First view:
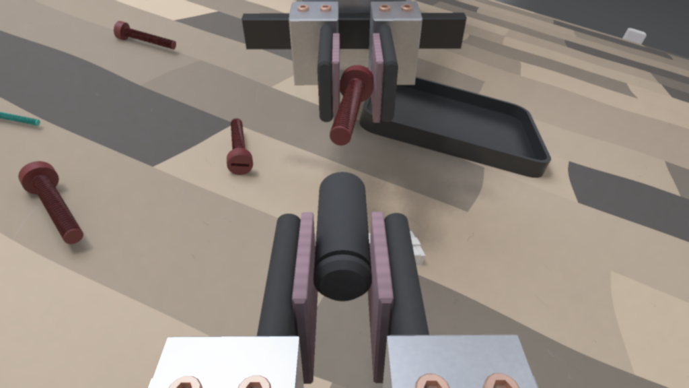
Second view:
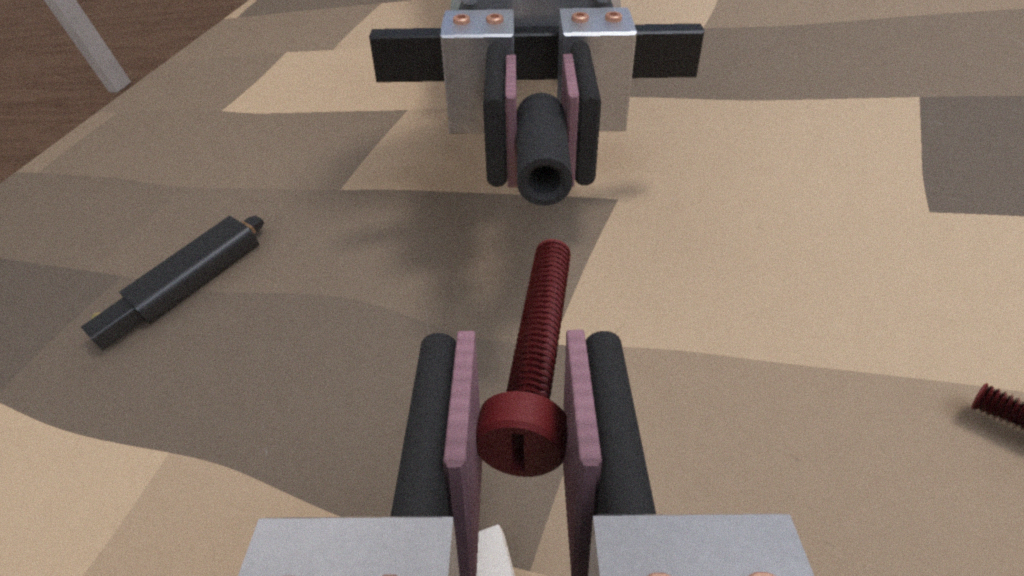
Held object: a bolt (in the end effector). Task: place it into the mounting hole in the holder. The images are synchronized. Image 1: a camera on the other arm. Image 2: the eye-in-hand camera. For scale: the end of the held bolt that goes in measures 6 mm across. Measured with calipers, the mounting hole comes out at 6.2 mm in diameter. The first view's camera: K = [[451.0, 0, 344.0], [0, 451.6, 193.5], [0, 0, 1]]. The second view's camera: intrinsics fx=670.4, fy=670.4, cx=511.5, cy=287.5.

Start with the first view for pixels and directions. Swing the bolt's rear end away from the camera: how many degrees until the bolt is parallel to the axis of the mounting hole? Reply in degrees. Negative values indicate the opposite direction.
0
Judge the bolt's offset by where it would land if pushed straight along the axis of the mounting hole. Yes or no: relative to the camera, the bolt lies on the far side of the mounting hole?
No
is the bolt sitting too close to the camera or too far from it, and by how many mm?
too close to the camera, 1.3 mm
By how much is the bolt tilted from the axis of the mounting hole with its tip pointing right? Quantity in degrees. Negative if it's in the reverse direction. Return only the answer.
-9
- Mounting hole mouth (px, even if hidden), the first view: (342, 191)
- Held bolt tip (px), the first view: (339, 136)
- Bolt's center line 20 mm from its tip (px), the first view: (350, 104)
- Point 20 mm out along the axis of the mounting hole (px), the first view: (342, 146)
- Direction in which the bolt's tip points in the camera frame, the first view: [-0.15, 0.58, -0.80]
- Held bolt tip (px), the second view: (553, 252)
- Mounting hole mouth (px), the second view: (544, 182)
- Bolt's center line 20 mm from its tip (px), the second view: (537, 340)
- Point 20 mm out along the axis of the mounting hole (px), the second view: (549, 247)
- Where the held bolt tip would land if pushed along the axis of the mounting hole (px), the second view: (547, 176)
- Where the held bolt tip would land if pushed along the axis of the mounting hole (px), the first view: (339, 186)
